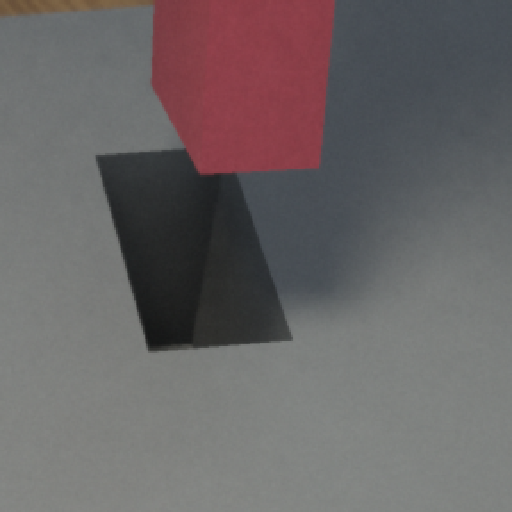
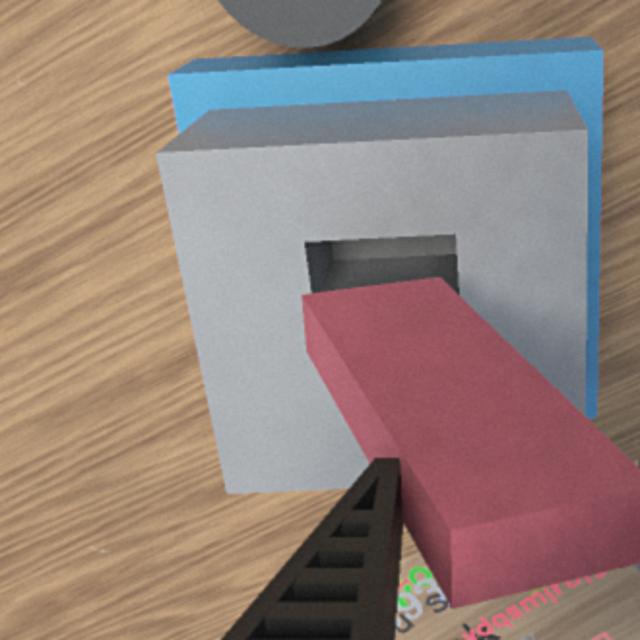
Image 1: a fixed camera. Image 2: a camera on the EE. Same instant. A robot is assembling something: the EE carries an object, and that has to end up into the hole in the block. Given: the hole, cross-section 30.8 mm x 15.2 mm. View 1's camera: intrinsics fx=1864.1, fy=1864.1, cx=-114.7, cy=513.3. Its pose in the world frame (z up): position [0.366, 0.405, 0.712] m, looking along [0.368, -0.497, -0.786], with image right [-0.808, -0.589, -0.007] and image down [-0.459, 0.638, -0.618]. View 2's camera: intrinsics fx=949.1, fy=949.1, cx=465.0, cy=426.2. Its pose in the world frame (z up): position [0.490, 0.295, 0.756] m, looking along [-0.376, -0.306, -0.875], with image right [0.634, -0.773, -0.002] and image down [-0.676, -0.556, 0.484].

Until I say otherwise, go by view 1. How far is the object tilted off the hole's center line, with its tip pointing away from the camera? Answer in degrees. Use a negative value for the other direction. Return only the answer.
-20
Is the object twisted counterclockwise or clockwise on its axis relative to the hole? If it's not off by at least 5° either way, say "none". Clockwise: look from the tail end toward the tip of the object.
none
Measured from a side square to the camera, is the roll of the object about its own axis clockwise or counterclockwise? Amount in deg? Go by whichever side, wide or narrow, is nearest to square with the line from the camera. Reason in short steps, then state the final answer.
Across its tip, its midline runs from [173, 126] to [286, 121]
Square to the camera, that would run from [173, 122] to [287, 125]
So it's rolled about 13° counterclockwise
So: 13° counterclockwise
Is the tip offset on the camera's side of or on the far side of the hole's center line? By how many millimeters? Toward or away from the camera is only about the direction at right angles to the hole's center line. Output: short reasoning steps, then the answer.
View 1: tip at [230, 123], hole at [189, 243]
View 2: tip at [373, 314], hole at [383, 273]
Let g be the gap along the axis, d the offset away from view 1's camera, and s the offset to the right in view 1
s ≈ 2.0 mm
In view 1 it looks 12.4 mm out along the axis: 0.73 g + 0.68 d = 12.4
In view 2 it looks -0.1 mm across the axis (right is positive): 1.0 d - 0.03 s = -0.1
Solving: g = 17.0 mm, d = 0.0 mm
So: 0.0 mm
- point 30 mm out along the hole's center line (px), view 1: [227, 15]
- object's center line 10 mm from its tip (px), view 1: [236, 26]
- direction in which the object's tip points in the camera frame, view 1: [0.03, 0.86, 0.51]
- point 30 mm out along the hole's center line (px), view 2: [370, 331]
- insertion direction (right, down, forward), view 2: [0.00, -0.48, 0.87]
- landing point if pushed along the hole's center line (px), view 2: [380, 282]
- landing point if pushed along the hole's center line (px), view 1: [208, 246]
